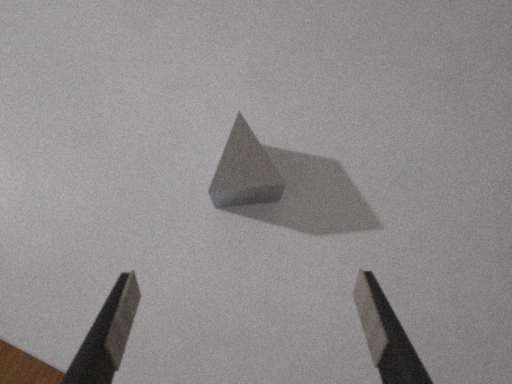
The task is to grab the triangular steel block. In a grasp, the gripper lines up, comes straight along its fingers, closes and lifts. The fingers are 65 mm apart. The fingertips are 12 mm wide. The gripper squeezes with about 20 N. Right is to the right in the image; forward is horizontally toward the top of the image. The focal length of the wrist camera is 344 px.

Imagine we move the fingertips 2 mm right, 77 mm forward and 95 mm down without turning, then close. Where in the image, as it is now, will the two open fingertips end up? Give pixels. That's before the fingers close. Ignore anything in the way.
(199, 154) and (303, 154)

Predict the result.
It's held firmly, and lifts cleanly.

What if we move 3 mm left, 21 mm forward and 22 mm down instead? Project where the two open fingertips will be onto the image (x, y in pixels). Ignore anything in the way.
(153, 224) and (325, 223)
